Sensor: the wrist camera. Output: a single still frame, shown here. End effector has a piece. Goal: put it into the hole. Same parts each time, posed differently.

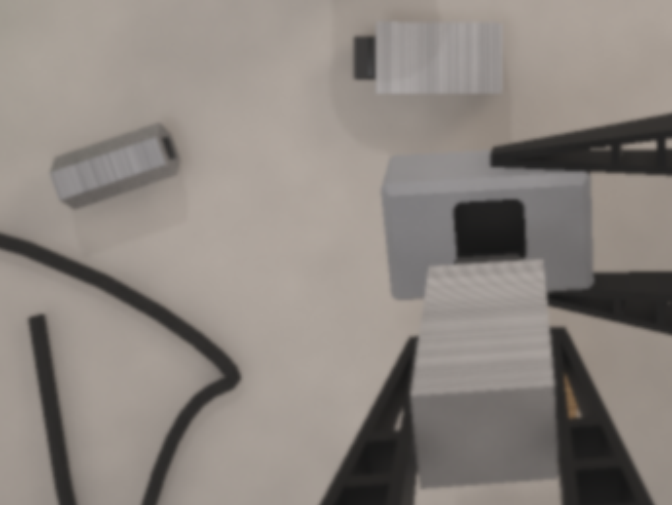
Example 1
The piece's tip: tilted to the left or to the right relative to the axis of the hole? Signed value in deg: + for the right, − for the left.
0

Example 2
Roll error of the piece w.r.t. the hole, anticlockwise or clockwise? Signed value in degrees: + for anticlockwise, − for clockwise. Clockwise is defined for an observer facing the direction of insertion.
0

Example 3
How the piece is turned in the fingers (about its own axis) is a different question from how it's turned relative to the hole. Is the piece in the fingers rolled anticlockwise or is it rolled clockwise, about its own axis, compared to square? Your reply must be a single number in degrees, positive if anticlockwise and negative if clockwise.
0

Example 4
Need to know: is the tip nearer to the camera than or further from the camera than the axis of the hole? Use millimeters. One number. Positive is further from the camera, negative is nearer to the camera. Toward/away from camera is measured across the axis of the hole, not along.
0.0

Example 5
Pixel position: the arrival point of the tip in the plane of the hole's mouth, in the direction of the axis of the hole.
[490, 232]

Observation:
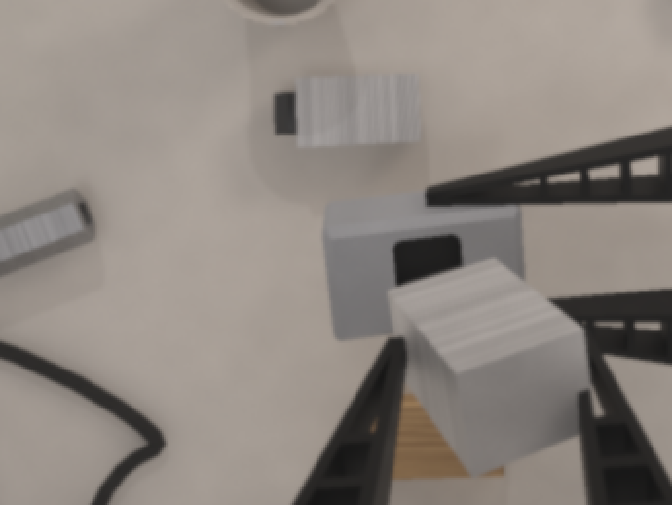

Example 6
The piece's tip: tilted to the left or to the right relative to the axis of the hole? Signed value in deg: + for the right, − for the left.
-15

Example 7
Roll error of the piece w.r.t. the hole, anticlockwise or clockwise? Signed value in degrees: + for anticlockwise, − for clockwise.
3

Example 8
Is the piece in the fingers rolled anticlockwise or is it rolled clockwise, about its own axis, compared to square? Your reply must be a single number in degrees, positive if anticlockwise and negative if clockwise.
5

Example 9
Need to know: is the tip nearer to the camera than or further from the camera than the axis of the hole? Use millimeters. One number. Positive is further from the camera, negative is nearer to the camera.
-7.9

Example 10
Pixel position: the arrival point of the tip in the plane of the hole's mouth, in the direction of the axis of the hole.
[427, 234]

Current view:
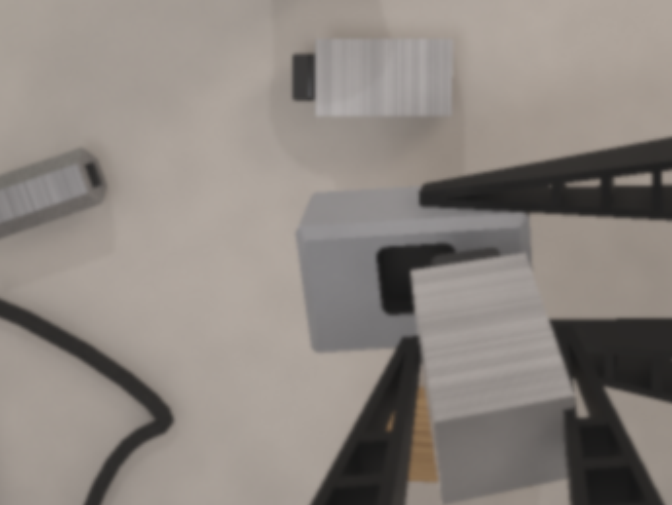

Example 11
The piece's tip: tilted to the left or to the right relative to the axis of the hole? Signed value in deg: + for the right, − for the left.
-11

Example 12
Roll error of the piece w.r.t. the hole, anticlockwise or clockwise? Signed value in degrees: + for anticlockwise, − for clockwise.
0

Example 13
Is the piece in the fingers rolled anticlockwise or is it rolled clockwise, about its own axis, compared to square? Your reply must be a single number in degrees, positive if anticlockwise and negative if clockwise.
-1

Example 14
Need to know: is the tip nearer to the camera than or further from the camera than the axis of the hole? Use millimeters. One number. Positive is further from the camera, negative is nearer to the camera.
-2.3

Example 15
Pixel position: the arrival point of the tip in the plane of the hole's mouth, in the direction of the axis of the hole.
[466, 272]

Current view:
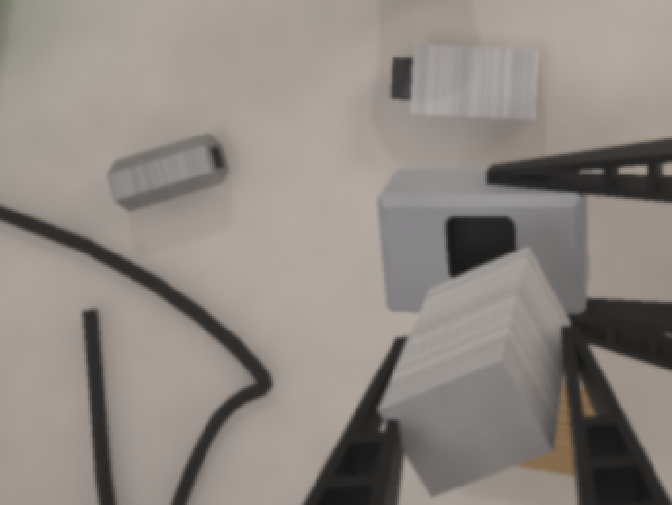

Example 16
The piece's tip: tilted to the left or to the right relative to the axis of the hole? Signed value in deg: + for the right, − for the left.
0

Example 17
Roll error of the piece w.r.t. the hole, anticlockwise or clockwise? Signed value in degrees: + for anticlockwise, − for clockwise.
25

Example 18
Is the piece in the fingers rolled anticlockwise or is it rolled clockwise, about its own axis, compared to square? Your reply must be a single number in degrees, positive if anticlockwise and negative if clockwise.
24

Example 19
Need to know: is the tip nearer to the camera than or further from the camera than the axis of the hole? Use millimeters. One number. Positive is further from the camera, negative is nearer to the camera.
-3.9

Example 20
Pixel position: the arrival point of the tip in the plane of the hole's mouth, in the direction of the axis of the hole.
[516, 241]

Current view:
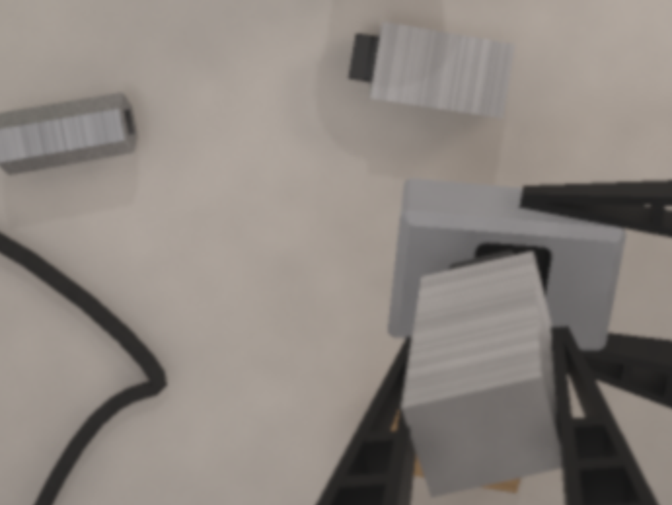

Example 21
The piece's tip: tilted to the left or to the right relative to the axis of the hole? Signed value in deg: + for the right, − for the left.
3

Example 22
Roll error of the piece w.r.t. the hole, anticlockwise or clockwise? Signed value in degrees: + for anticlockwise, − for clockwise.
21

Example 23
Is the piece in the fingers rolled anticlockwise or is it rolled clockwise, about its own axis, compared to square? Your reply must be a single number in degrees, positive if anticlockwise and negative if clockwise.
10

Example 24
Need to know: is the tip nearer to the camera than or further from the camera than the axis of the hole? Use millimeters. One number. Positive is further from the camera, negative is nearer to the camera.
-1.1

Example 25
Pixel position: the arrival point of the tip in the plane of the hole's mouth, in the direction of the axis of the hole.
[487, 276]

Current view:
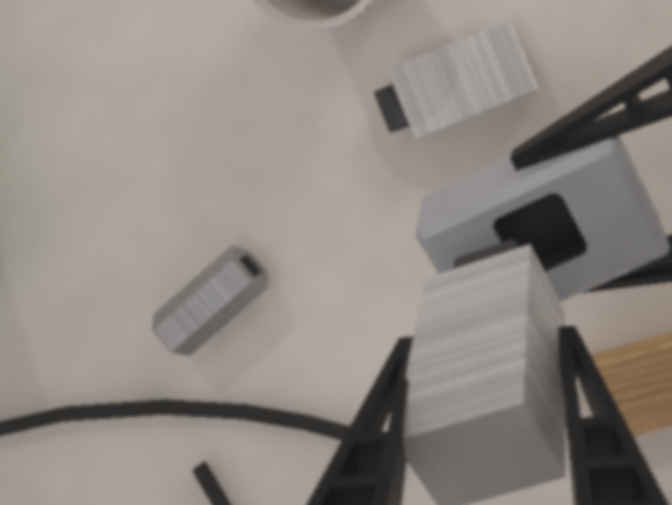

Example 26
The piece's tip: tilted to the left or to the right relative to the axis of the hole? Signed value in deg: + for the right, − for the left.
3

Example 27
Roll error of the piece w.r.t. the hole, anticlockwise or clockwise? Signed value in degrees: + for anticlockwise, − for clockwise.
-3

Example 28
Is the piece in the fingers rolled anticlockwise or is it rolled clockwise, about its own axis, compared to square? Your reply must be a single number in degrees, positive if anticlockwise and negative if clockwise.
21

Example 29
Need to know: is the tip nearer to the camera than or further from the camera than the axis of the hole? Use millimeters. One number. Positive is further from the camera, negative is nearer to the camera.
3.0

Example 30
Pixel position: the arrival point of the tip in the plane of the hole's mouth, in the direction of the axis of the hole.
[497, 252]

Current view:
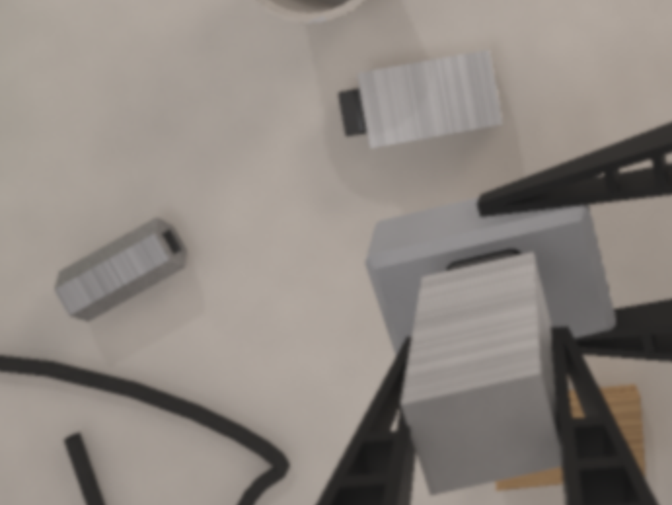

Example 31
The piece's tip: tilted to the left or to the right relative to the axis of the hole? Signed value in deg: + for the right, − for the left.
0

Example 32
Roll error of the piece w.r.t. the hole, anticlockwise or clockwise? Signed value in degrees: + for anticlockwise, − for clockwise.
-1

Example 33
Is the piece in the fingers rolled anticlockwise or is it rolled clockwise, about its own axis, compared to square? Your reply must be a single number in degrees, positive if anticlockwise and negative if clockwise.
10

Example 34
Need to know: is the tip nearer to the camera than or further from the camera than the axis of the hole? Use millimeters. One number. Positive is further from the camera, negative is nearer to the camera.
-1.5

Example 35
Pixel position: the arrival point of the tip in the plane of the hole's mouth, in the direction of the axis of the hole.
[489, 281]

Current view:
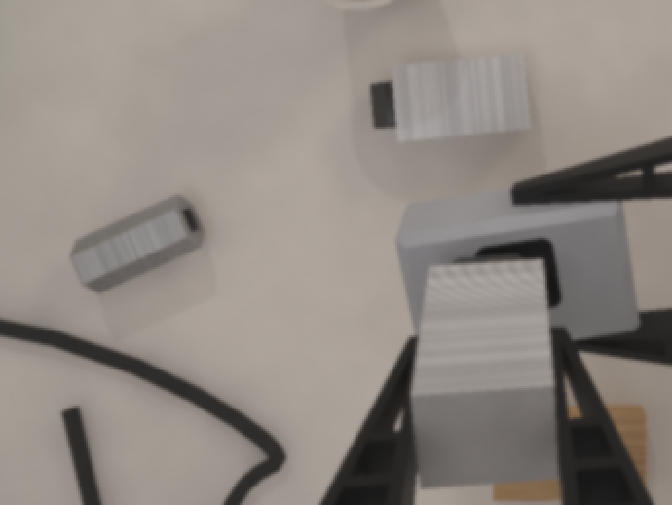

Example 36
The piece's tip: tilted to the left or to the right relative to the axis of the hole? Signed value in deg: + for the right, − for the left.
-2

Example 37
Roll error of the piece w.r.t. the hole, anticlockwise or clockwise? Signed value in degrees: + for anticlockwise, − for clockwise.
-6

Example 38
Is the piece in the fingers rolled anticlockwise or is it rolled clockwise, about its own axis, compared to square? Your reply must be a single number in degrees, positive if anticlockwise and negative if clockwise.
0

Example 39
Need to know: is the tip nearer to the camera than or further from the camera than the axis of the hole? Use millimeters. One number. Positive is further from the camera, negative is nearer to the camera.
1.0

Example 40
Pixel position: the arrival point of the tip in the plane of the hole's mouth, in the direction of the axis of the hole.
[489, 281]
